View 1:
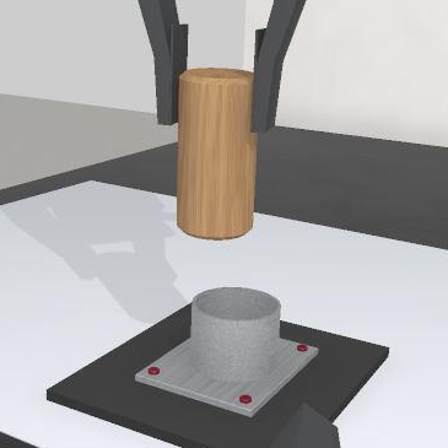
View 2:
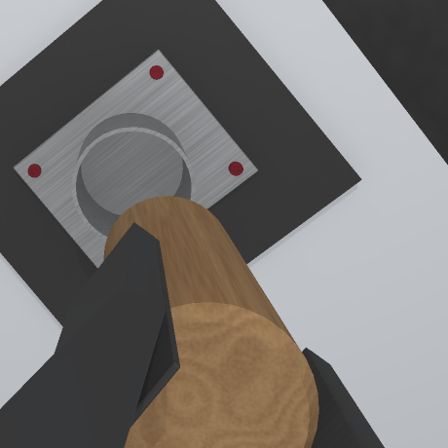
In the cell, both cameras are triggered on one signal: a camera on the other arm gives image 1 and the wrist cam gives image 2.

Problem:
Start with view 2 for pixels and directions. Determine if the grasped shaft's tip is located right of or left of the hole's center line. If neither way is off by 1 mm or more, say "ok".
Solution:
right
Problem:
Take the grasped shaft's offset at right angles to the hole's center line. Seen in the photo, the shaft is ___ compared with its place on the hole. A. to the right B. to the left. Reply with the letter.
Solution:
A
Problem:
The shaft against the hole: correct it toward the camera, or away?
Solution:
toward the camera
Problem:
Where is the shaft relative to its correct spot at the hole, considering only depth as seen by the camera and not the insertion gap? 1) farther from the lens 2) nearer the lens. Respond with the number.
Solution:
1
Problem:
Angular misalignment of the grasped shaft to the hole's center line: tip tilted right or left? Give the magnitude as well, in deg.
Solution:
left, 1.4°
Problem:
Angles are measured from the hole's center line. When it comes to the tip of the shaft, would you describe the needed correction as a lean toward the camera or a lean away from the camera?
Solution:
Toward
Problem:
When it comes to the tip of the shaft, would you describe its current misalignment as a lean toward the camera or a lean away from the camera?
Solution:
Away
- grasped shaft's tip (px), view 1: [214, 228]
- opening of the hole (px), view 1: [236, 303]
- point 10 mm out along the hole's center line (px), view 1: [237, 280]
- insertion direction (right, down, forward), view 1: [-0.04, 0.96, 0.28]
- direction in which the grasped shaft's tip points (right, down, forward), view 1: [-0.04, 0.95, 0.32]
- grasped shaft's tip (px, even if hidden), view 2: [166, 255]
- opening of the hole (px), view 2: [133, 187]
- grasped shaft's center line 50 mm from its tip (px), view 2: [196, 363]
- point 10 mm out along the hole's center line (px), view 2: [134, 197]
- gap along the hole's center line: 30.6 mm
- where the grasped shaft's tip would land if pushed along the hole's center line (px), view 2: [158, 215]
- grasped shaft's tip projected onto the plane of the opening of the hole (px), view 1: [212, 297]
